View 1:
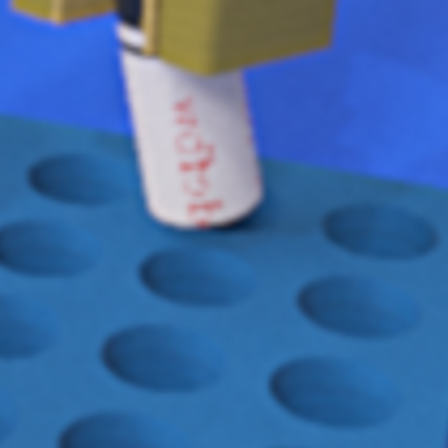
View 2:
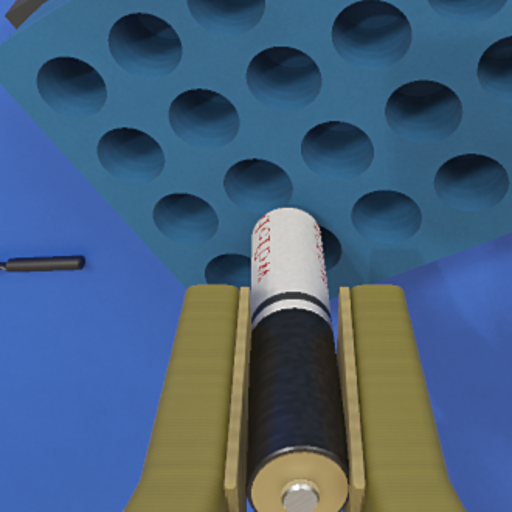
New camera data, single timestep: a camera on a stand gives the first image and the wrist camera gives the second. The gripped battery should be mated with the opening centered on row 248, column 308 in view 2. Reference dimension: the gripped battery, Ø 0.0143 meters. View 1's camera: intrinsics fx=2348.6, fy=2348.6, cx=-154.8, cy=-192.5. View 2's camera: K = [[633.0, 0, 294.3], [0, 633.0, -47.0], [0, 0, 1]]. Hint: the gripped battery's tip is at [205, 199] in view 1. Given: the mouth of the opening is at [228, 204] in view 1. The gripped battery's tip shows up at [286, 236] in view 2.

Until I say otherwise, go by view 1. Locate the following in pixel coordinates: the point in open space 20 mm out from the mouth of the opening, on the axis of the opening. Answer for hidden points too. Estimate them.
[238, 67]

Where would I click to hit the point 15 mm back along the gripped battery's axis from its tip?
[187, 93]

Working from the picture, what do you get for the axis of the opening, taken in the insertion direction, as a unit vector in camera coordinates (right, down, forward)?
[-0.01, 0.95, 0.32]

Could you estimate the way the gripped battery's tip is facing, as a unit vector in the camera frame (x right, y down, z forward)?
[0.20, 0.94, 0.29]

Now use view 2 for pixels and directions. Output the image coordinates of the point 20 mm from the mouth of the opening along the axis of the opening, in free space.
[299, 332]

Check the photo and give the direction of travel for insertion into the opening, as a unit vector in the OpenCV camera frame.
[0.11, -0.38, 0.92]

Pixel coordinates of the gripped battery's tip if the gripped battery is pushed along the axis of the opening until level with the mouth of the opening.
[289, 216]

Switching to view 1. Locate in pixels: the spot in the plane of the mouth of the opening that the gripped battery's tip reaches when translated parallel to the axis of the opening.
[202, 237]

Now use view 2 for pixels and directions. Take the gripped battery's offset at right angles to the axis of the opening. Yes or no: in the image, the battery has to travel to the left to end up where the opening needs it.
No

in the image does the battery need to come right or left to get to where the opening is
right

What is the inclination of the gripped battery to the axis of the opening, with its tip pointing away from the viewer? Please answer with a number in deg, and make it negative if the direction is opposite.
+9.4

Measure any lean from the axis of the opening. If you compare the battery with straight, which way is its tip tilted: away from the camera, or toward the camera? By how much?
Away from the camera, 9.4 degrees

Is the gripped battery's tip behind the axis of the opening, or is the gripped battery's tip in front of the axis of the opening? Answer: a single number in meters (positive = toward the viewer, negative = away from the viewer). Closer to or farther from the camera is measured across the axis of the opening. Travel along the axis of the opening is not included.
+0.0085

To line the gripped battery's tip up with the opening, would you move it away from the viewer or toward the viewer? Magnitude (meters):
Away, 0.0085 m

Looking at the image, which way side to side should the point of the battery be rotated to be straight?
Right

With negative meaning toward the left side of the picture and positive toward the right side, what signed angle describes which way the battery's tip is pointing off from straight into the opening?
-7.9°
